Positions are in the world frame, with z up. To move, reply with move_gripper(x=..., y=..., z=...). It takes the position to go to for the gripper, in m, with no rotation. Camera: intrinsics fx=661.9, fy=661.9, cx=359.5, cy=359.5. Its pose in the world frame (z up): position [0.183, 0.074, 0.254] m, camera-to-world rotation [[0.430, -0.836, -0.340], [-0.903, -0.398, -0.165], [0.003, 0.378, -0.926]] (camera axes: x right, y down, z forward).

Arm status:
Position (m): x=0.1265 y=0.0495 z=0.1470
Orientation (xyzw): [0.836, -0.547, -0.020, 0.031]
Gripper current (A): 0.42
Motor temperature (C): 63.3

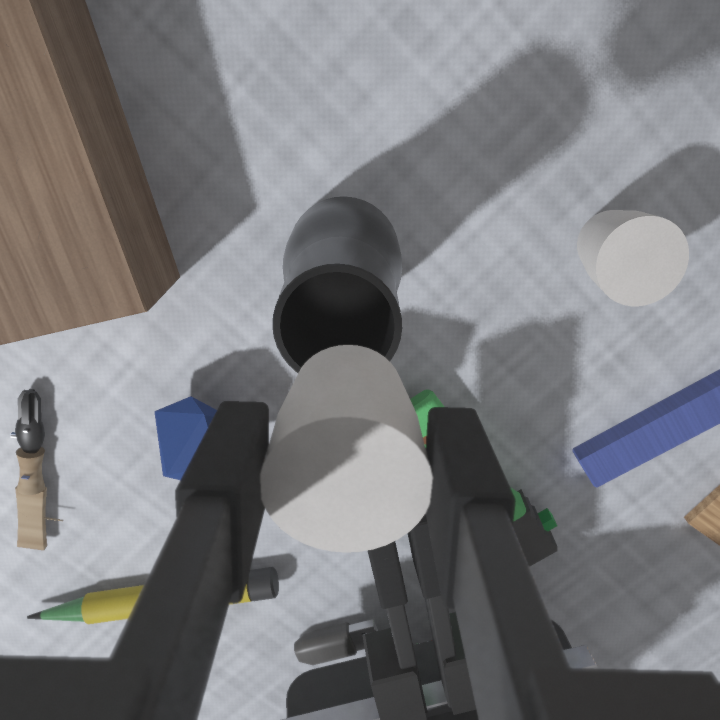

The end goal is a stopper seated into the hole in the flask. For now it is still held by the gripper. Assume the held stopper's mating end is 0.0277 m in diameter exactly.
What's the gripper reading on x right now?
0.1265

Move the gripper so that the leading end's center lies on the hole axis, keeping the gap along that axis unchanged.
move_gripper(x=0.1288, y=0.0541, z=0.1470)

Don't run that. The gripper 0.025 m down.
move_gripper(x=0.1265, y=0.0495, z=0.1220)
